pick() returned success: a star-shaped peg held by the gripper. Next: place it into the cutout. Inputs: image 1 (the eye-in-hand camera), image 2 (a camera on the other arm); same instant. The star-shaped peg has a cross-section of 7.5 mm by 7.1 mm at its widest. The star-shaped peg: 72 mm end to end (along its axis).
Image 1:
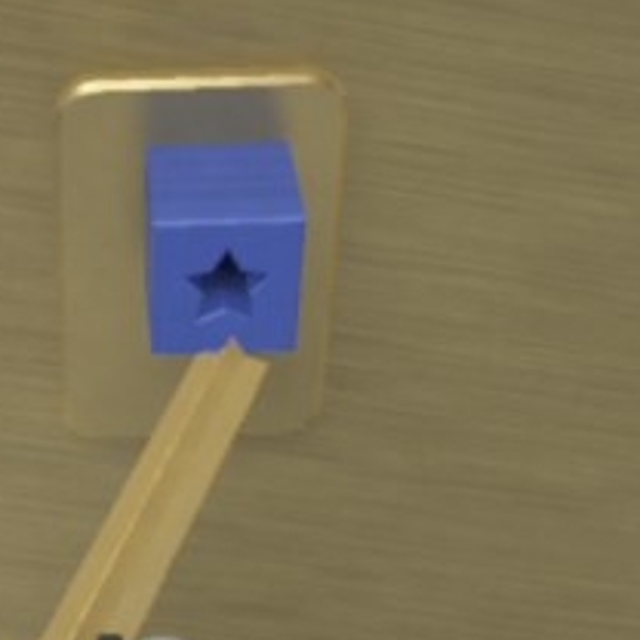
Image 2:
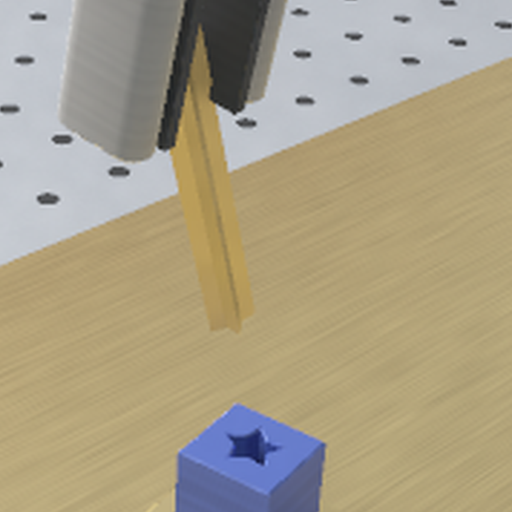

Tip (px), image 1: (233, 368)
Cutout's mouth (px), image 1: (226, 289)
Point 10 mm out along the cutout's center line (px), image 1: (233, 338)
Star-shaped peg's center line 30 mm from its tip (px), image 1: (137, 554)
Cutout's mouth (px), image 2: (252, 446)
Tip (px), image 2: (229, 316)
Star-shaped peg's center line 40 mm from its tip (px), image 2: (191, 133)
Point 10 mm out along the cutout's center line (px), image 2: (256, 395)
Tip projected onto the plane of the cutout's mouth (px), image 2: (221, 438)
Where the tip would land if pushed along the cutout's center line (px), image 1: (215, 250)
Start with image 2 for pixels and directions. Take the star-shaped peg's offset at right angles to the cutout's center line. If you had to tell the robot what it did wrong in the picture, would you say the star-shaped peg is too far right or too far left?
I'd say it's too far left.
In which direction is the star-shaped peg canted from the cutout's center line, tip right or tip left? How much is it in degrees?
Right, 10°
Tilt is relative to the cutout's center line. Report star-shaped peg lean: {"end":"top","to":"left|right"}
{"end":"top","to":"left"}
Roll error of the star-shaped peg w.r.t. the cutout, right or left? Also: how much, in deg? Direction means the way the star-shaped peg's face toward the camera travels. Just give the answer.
Right, 3°
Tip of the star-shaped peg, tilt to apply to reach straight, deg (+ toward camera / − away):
19°
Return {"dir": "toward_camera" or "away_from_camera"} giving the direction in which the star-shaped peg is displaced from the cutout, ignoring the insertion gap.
{"dir": "away_from_camera"}
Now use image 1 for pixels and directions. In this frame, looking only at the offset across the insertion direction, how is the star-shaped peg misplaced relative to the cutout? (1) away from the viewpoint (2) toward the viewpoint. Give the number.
2
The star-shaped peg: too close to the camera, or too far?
Too close
